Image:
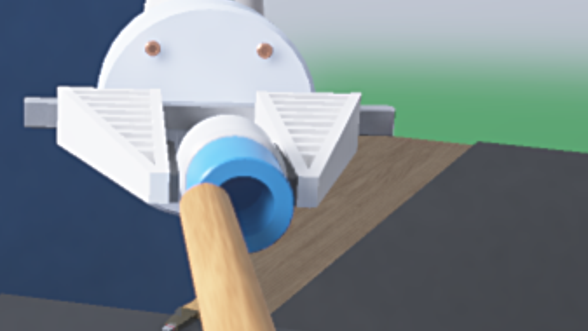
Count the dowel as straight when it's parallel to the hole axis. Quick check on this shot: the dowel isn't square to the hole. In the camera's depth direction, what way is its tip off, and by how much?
Toward the camera, 3.8°
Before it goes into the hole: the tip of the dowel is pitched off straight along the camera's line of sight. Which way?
Toward the lens
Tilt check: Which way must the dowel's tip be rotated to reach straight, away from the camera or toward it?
The tip must be rotated 3.8° away from the camera.
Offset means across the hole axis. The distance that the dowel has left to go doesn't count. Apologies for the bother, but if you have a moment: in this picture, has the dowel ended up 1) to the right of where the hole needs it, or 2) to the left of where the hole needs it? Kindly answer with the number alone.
2
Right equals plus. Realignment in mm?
7.4 mm
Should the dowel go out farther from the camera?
Yes
